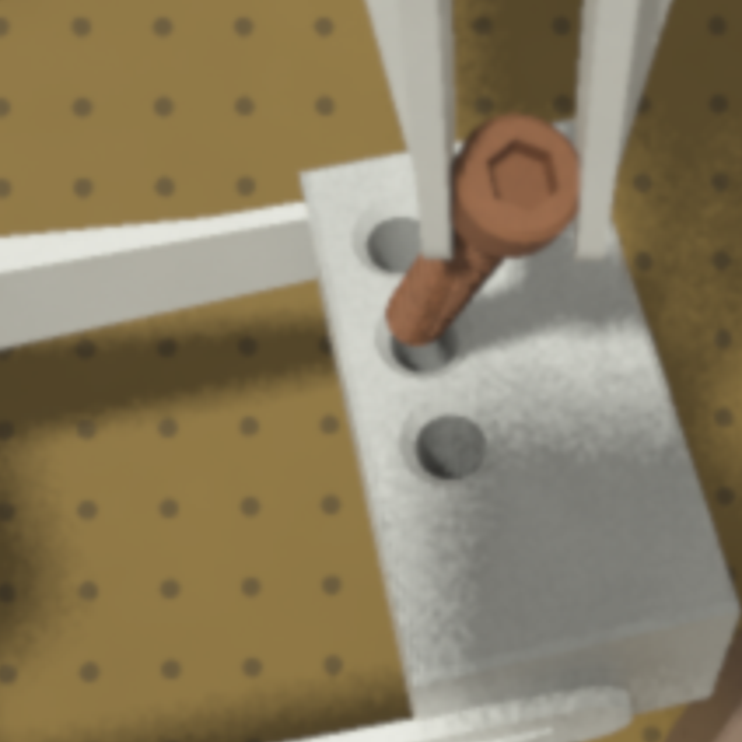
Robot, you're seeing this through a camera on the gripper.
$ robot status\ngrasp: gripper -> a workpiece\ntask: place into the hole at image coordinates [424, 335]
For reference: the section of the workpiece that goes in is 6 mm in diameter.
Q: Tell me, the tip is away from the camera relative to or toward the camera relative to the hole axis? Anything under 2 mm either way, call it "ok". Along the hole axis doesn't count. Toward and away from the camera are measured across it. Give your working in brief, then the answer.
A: Tip at (415, 316), hole at (424, 335)
Gap along the axis ≈ 12.5 mm
Pushed straight in, it lands at (421, 381)
Its miss has a component of 45.1 px toward the camera
Scale that way ≈ 8.85 px/mm
Offset = 45.1 / 8.85 = 5.1 mm
So: Toward

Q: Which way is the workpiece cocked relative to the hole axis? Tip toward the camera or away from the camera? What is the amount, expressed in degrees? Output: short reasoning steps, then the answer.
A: Tip at (415, 316)
30 mm back along its center line: (488, 220)
If it were straight, that would be at (399, 116)
The difference has a component of 94.9 px toward the camera
At about 10.88 px/mm, that's 94.9 / 10.88 = 8.7 mm
Its tail end leans asin(8.7 / 30) = 17° that way, so its tip points away from the camera
So: Away, 17°

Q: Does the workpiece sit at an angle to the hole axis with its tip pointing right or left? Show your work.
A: Tip at (415, 316)
30 mm back along its center line: (488, 220)
If it were straight, that would be at (399, 116)
The difference has a component of 80.0 px right
At about 13.28 px/mm, that's 80.0 / 13.28 = 6.0 mm
Its tail end leans asin(6.0 / 30) = 12° that way, so its tip points left
So: Left
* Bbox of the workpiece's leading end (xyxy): [384, 286, 446, 347]
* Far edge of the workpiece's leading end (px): (415, 285)
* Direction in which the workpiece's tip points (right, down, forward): [-0.23, 0.23, 0.95]
